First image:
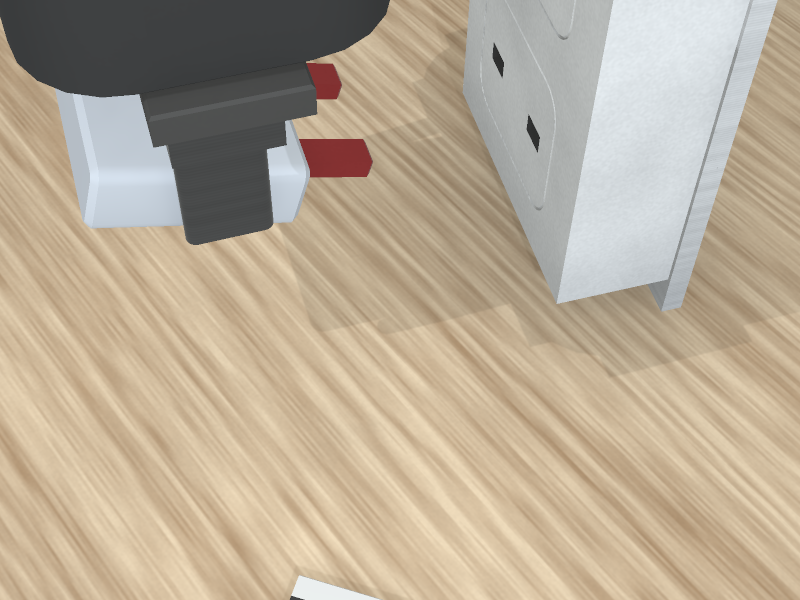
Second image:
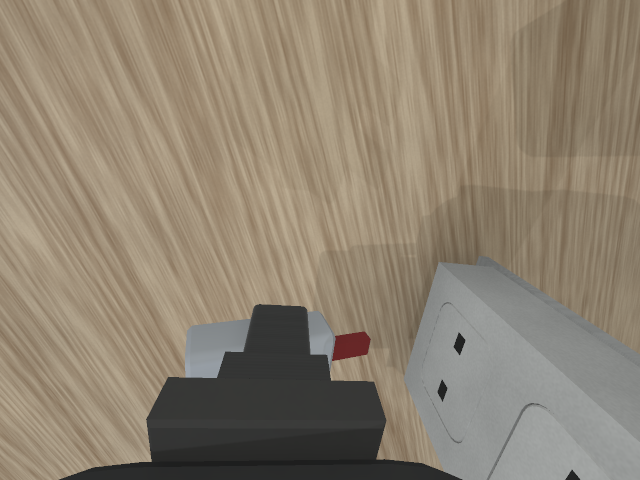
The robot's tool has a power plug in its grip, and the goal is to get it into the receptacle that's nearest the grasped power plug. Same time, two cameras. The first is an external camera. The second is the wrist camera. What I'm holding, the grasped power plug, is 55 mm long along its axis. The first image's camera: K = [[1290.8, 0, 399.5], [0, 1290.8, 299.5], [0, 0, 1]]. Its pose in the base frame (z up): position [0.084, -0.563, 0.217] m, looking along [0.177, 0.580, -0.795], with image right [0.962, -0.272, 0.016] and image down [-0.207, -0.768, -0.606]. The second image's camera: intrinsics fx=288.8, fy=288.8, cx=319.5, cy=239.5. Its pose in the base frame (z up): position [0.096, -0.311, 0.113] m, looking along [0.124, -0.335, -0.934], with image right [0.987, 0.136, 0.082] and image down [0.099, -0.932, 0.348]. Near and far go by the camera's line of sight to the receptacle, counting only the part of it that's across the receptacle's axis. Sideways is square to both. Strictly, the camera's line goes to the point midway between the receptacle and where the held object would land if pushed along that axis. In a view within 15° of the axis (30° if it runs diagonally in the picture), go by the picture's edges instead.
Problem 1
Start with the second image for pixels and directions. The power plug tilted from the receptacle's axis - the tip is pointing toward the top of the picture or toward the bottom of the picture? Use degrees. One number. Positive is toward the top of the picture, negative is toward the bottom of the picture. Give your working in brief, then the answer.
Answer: Tip at (362, 368)
10 mm back along its center line: (335, 373)
If it were straight, that would be at (333, 366)
The difference has a component of 6.5 px toward the bottom of the picture
At about 3.22 px/mm, that's 6.5 / 3.22 = 2.0 mm
Its tail end leans asin(2.0 / 10) = 12° that way, so its tip points toward the top of the picture
Answer: 12
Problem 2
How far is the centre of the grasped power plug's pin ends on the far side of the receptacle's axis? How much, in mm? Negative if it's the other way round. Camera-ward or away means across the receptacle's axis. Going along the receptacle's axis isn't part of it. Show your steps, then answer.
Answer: The second image: tip at (362, 368), receptacle at (450, 367)
The first image: tip at (351, 118), receptacle at (515, 95)
Let g be the gap along the axis, d the offset away from the second image's camera, and s the offset downward in the second image
s ≈ 1.5 mm
In the second image it looks 28.5 mm out along the axis: 0.85 g + 0.52 d = 28.5
In the first image it looks -1.5 mm across the axis (down is positive): 1.0 d + 0.05 s = -1.5
Solving: g = 34.5 mm, d = -1.6 mm
Answer: -1.6
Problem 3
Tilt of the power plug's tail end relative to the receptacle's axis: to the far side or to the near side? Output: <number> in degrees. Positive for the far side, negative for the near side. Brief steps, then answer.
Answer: If it were straight, the power plug would be seen about 74° from end-on
It's seen about 64° from end-on
Its tail end leans 74 - 64 = 10° to the near side, so its tip points to the far side
Answer: -10
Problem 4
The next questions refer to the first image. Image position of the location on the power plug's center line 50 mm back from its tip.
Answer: (96, 117)
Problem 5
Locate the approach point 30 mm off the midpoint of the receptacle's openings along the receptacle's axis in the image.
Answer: (372, 122)
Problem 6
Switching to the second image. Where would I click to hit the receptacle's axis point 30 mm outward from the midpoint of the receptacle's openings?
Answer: (372, 364)
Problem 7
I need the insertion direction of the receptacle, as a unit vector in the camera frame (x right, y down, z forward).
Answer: [0.99, 0.10, 0.12]
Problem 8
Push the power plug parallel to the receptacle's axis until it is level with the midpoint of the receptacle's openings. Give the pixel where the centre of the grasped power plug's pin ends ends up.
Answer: (453, 372)
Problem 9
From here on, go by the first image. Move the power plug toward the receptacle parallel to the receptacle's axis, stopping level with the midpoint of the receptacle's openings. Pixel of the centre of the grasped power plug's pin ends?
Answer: (516, 87)
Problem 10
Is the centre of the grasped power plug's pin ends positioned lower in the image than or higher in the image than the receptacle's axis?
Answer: higher
